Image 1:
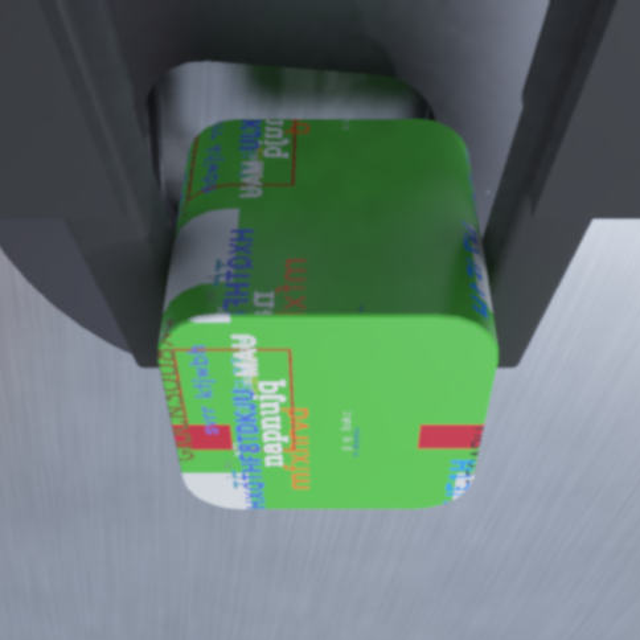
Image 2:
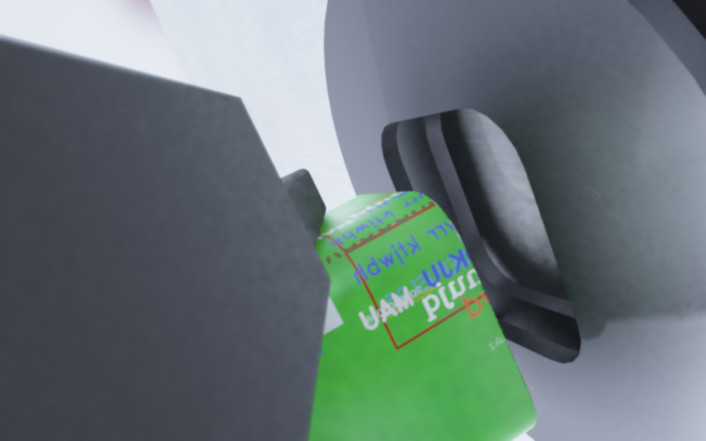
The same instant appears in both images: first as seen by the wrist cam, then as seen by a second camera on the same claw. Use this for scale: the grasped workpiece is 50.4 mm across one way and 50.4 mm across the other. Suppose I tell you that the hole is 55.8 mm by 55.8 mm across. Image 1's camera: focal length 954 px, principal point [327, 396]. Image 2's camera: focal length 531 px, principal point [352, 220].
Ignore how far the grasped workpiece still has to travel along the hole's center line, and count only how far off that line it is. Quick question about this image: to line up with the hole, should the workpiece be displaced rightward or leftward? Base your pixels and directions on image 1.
It should be displaced leftward.
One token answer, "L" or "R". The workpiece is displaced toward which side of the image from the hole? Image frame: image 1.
R
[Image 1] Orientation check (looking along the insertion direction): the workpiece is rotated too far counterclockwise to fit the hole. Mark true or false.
True
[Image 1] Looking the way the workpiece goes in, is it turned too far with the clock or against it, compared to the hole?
Against it
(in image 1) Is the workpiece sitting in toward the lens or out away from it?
in
